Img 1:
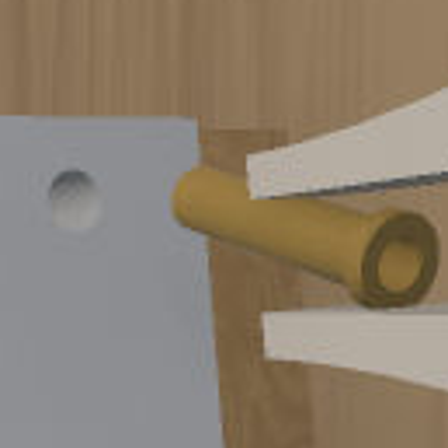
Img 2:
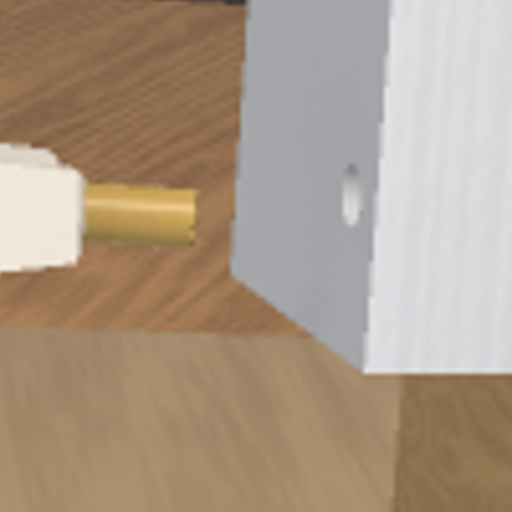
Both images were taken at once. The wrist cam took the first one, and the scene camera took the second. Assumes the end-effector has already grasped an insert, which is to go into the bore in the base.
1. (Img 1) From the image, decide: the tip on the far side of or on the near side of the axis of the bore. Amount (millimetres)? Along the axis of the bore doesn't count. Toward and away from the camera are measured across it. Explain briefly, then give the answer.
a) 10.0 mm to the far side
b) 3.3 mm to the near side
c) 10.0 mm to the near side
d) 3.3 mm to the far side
Img 1: tip at [197, 198], bore at [74, 201]
Img 2: tip at [194, 219], bore at [351, 194]
Let g be the gap along the axis, d the offset away from img 1's camera, and s the offset downward in img 1
s ≈ 1.7 mm
In img 1 it looks 13.5 mm out along the axis: 0.57 g + 0.82 d - 0.01 s = 13.5
In img 2 it looks 18.8 mm out along the axis: 0.96 g + 0.02 d + 0.28 s = 18.8
Solving: g = 19.0 mm, d = 3.3 mm
So: d
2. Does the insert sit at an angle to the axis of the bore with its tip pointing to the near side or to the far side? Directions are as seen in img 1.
Far side
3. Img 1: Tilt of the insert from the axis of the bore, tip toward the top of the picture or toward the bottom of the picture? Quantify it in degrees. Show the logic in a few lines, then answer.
Tip at [197, 198]
20 mm back along its center line: [329, 241]
If it were straight, that would be at [331, 180]
The difference has a component of 60.1 px toward the bottom of the picture
At about 10.33 px/mm, that's 60.1 / 10.33 = 5.8 mm
Its back end leans asin(5.8 / 20) = 17° that way, so its tip points toward the top of the picture
So: Up, 17°
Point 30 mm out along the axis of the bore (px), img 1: [240, 176]
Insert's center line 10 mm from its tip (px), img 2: [112, 214]
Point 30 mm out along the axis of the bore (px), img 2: [110, 193]
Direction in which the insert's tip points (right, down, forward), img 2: [0.98, 0.08, -0.17]
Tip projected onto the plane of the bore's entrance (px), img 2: [346, 220]
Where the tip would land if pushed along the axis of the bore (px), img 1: [98, 211]
